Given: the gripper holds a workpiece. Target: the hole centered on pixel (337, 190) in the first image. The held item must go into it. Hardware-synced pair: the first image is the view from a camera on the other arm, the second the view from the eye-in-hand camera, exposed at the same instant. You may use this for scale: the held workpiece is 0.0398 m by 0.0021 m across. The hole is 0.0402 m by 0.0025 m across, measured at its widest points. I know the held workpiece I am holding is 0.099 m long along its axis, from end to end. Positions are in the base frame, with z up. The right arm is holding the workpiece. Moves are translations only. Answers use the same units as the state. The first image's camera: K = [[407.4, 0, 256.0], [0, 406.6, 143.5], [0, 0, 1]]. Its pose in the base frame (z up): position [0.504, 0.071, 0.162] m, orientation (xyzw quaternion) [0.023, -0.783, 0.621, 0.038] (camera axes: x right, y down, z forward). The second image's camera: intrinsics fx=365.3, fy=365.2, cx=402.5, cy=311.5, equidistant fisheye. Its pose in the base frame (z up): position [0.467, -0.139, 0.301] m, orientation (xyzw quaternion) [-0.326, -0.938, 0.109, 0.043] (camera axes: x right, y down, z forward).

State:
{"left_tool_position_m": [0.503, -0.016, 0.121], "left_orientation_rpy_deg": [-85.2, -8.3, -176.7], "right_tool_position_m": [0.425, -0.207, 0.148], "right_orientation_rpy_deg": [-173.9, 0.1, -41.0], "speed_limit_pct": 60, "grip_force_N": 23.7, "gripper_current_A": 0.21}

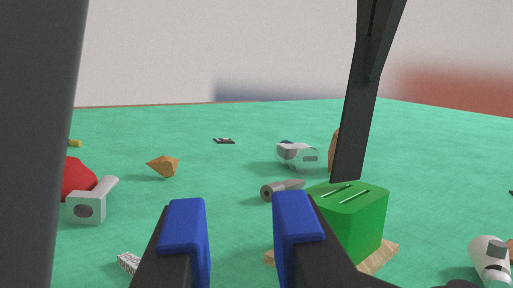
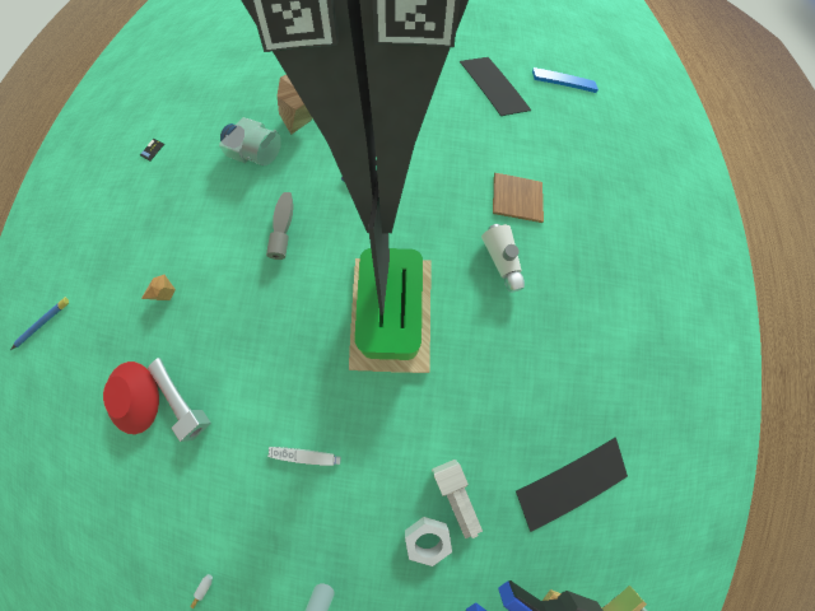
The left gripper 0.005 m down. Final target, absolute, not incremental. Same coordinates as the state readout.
[0.503, -0.016, 0.116]
